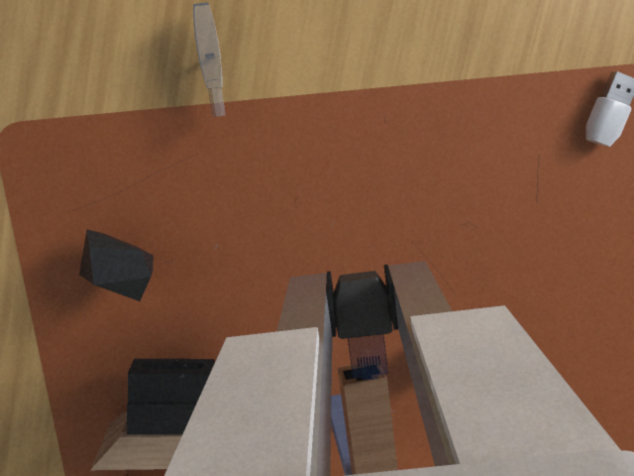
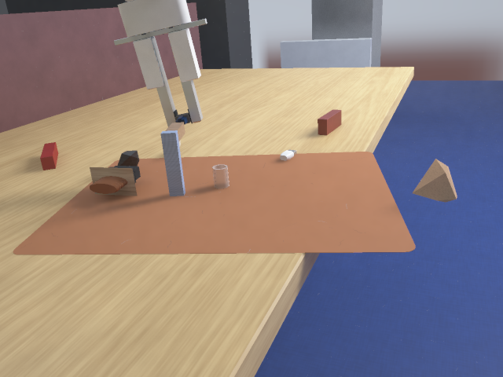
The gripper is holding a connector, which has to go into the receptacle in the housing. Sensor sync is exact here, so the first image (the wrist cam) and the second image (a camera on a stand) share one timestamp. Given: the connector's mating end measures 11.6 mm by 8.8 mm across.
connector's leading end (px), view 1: (370, 372)
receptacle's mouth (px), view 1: (361, 372)
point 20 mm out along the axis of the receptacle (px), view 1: (354, 317)
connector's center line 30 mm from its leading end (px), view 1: (359, 286)
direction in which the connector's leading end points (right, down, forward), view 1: [0.13, 0.97, 0.22]
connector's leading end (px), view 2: (180, 122)
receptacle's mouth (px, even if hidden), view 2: (178, 127)
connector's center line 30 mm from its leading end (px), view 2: (184, 117)
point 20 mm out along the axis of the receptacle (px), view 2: (182, 123)
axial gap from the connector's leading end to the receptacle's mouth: 2.3 mm
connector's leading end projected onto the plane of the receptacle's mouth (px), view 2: (179, 123)
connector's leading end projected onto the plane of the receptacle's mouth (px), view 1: (370, 378)
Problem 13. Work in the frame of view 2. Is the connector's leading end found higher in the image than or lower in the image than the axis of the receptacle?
higher
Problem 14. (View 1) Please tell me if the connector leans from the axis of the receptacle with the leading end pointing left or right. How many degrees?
0°
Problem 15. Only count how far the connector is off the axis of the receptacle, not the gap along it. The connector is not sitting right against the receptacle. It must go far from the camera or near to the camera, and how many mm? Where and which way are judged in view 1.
Far from the camera, by 5.2 mm.
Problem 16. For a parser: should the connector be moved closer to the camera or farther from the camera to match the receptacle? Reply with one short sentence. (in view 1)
It should be moved farther from the camera.
